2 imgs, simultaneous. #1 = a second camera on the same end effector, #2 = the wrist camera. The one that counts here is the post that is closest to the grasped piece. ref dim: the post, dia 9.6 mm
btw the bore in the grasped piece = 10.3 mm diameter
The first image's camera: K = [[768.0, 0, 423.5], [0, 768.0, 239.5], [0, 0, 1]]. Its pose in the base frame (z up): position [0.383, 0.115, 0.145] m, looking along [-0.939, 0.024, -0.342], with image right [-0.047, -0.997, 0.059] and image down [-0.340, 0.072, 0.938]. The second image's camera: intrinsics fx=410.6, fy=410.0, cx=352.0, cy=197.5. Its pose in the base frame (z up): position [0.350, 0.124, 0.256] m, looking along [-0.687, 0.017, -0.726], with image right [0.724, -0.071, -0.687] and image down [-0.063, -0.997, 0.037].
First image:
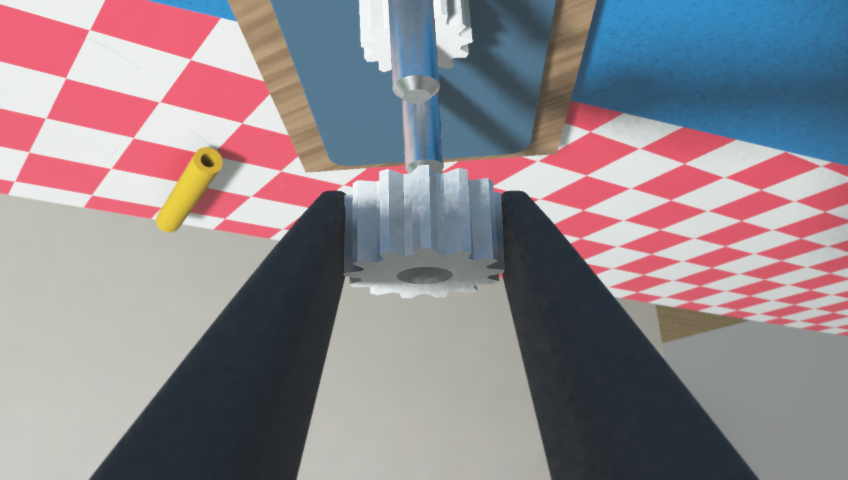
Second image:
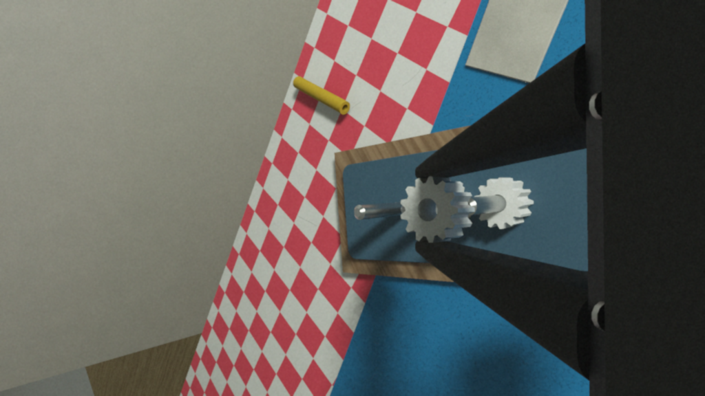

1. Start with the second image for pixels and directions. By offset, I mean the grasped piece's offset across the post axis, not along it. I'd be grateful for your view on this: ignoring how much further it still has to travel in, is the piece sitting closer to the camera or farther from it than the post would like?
closer

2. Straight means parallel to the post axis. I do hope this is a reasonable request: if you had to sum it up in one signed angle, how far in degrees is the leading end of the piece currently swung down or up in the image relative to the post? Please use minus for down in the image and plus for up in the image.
-2°

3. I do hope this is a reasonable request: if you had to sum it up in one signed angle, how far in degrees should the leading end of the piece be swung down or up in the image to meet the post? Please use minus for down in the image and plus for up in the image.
+2°
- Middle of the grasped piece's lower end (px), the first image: x=422, y=199
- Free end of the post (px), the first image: x=416, y=96
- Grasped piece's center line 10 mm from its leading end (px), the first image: x=424, y=249
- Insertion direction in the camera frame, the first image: [-0.06, -0.94, 0.34]
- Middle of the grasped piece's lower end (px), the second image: x=445, y=209
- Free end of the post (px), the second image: x=466, y=206
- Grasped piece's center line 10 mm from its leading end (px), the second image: x=433, y=209
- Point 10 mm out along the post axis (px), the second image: x=456, y=207
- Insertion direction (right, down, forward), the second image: [0.69, -0.04, 0.73]
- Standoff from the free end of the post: 23.3 mm
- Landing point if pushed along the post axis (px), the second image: x=469, y=206
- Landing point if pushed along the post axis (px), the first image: x=415, y=91
